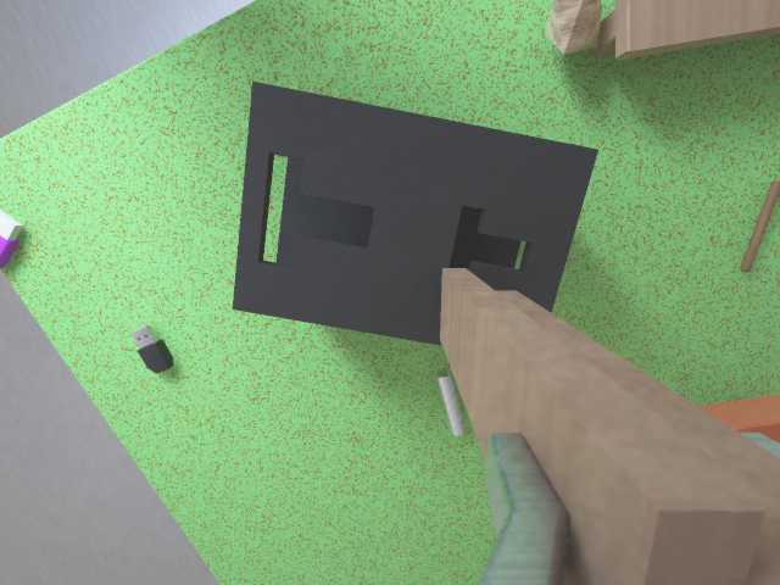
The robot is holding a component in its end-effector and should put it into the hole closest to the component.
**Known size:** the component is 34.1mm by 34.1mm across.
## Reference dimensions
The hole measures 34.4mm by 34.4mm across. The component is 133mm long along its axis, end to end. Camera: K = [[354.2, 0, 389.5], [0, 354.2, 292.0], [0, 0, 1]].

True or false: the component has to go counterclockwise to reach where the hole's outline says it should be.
False.

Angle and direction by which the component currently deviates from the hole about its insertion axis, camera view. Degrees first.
10° counterclockwise

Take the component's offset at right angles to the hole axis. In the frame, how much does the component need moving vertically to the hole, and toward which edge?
25 mm, toward the top edge

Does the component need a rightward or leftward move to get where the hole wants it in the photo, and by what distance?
Rightward, 5 mm

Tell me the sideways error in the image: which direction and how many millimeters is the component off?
Left, 5 mm

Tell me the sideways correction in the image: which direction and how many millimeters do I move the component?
Right, 5 mm
